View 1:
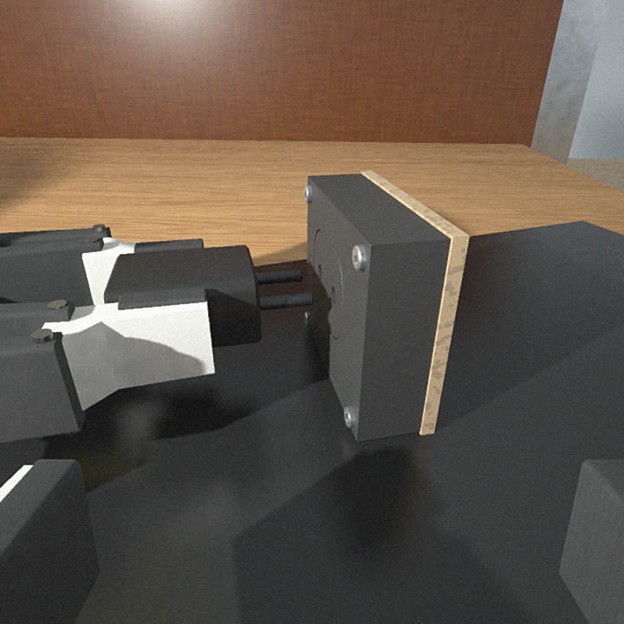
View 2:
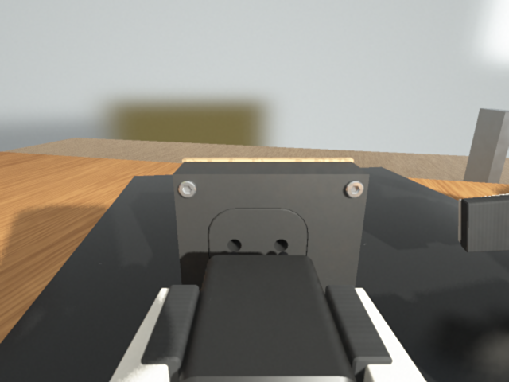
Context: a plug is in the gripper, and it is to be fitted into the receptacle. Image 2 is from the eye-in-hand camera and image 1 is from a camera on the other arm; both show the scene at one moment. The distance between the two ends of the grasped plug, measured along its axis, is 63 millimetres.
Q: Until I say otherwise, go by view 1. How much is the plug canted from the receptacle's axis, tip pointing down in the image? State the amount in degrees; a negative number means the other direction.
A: 0.0
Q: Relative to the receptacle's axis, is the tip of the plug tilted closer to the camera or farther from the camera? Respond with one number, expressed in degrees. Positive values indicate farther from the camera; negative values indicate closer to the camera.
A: 0.0
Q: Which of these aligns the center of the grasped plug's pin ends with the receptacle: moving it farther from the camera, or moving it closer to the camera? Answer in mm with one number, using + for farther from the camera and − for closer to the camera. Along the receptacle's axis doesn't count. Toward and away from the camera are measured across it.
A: -0.3
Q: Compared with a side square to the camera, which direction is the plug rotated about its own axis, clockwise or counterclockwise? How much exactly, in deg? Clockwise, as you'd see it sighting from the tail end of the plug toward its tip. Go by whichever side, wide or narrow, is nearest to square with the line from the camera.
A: Clockwise, 26.5°
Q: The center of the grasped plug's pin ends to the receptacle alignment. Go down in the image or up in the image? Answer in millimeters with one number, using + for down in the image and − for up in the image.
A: -0.6
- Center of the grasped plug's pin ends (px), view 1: [306, 286]
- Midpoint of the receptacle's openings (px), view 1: [326, 283]
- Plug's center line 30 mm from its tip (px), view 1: [220, 294]
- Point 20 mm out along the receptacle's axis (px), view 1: [270, 288]
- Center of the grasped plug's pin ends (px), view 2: [258, 255]
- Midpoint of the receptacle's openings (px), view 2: [257, 245]
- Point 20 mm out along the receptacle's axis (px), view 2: [259, 273]
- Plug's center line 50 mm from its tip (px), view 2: [264, 370]
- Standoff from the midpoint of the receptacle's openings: 7.1 mm
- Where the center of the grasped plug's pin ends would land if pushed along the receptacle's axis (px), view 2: [257, 246]
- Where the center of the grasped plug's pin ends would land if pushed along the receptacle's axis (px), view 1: [326, 284]
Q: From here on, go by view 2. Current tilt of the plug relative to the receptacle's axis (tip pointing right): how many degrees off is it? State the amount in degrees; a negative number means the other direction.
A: 0.0
